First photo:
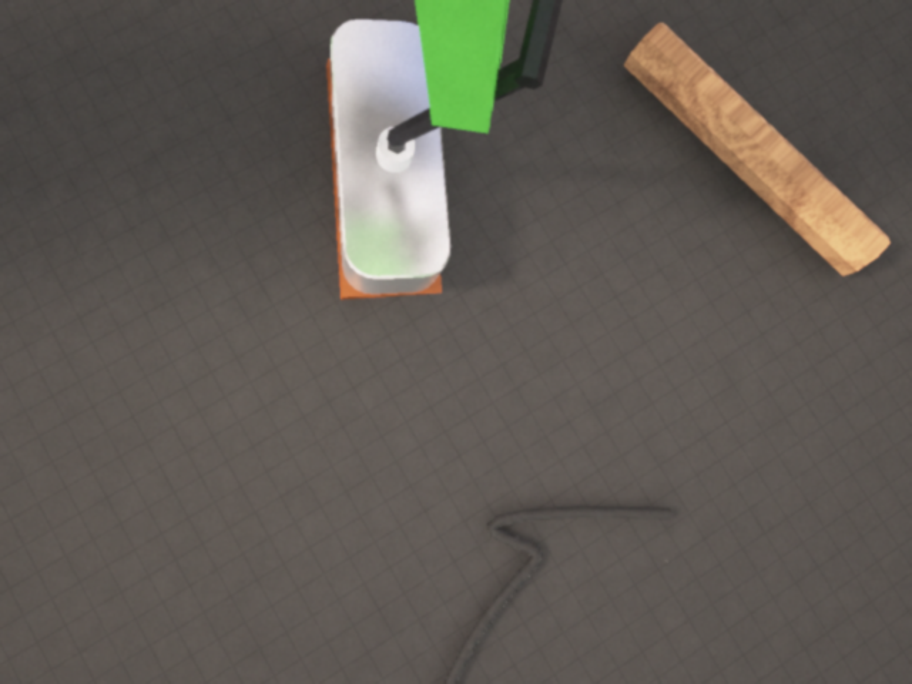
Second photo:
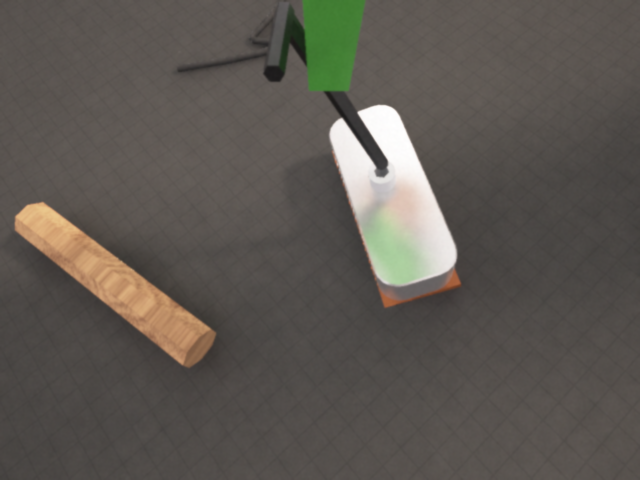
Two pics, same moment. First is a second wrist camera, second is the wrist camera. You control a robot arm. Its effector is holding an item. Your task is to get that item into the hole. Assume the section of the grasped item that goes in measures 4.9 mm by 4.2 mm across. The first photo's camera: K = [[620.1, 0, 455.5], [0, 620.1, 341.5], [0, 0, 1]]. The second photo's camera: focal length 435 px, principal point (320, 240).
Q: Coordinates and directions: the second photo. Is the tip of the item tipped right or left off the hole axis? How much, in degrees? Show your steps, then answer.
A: Tip at (383, 165)
50 mm back along its center line: (307, 50)
If it were straight, that would be at (369, 55)
The difference has a component of 62.7 px left
At about 4.02 px/mm, that's 62.7 / 4.02 = 15.6 mm
Its back end leans asin(15.6 / 50) = 18° that way, so its tip points right
=> Right, 18 degrees

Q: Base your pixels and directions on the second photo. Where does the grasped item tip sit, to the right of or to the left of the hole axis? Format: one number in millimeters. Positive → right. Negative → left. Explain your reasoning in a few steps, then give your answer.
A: Tip at (383, 165), hole at (381, 171)
Gap along the axis ≈ 3.6 mm
Pushed straight in, it lands at (383, 170)
Its miss has a component of 2.5 px right
Scale that way ≈ 2.89 px/mm
Offset = 2.5 / 2.89 = 0.9 mm
=> 0.9

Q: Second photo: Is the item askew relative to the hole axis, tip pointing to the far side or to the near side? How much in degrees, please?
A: Near side, 11 degrees

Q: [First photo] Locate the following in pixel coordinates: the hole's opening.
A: (396, 144)

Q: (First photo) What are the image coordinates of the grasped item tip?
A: (394, 137)

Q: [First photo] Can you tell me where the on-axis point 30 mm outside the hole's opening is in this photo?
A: (410, 81)

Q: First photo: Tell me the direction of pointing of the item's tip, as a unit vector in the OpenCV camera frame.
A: [-0.46, -0.10, 0.88]

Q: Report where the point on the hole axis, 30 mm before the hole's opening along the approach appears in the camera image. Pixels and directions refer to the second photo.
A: (374, 118)

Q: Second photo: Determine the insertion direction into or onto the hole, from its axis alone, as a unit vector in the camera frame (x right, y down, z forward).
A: [0.20, 0.37, 0.91]

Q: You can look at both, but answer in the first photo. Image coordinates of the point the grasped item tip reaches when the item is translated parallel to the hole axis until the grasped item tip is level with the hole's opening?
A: (393, 144)

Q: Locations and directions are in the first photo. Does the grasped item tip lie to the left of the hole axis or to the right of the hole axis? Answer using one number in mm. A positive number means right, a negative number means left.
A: -0.8
